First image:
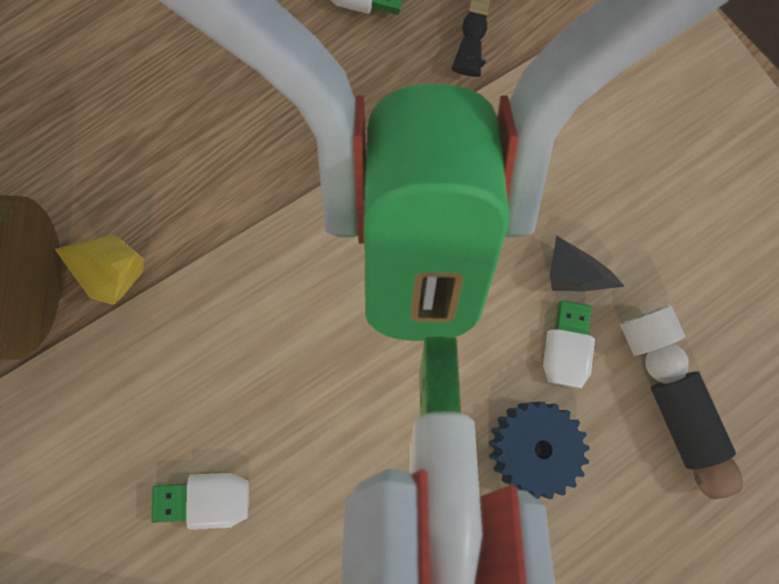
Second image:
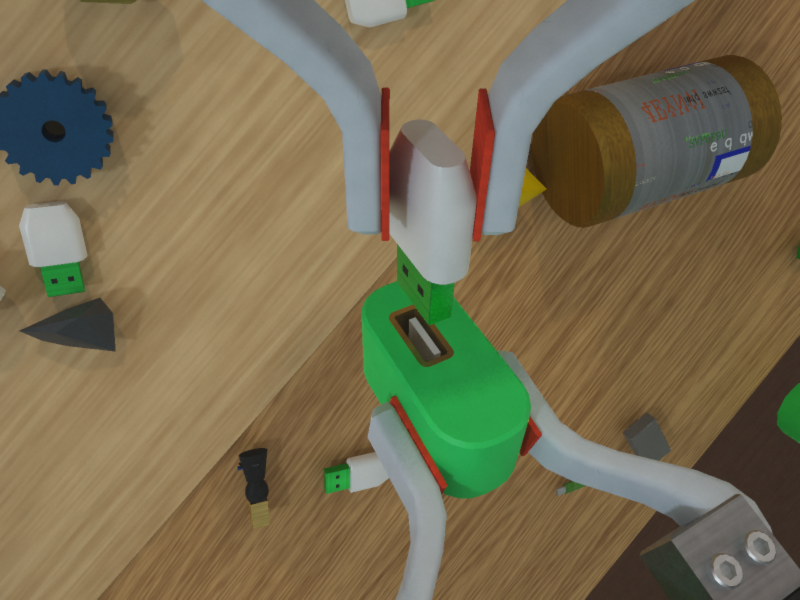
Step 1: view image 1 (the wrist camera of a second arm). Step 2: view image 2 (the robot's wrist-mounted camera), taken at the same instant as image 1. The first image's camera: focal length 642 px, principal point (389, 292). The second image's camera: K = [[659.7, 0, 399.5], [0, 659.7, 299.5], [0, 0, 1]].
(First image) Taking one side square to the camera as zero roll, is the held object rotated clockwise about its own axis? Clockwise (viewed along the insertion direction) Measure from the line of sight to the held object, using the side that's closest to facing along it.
yes
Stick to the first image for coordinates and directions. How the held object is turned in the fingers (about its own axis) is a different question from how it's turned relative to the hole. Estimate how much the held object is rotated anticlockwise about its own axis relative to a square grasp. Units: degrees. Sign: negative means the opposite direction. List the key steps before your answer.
Across its tip, its midline runs from (421, 354) to (452, 355)
Square in the fingers, that would run from (423, 351) to (449, 358)
So it's rolled about 27° anticlockwise
Final answer: 27
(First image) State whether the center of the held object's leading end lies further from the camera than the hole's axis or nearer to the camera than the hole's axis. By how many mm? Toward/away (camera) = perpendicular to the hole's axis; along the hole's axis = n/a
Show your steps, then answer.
The first image: tip at (437, 355), hole at (435, 298)
The second image: tip at (423, 299), hole at (420, 334)
Let g be the gap along the axis, d the offset away from the first image's camera, and s the offset to the right in the first image
s ≈ -0.1 mm
In the first image it looks 8.3 mm out along the axis: 0.86 g + 0.52 d = 8.3
In the second image it looks 0.1 mm across the axis (right is positive): -0.61 d - 0.79 s = 0.1
Solving: g = 9.7 mm, d = 0.0 mm
Final answer: 0.0 mm
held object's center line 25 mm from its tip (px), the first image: (443, 534)
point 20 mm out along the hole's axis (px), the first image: (440, 422)
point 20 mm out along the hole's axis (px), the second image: (425, 256)
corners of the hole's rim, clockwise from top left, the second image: (393, 316), (415, 308), (448, 353), (425, 362)
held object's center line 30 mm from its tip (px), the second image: (431, 155)
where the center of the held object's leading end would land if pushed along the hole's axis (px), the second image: (421, 334)
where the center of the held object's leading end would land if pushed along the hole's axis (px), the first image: (434, 298)
